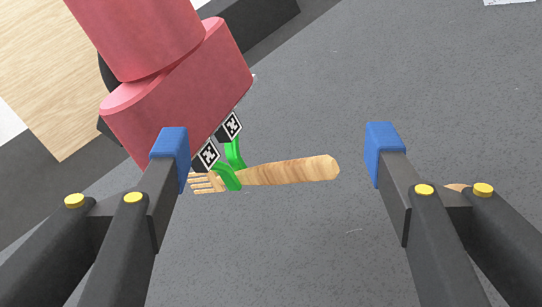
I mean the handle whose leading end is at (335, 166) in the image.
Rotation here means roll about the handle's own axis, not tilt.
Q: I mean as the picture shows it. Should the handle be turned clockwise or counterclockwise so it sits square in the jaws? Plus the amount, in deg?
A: Counterclockwise, 11°
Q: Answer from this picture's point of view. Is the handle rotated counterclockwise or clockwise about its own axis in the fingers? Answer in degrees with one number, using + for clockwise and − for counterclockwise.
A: 11
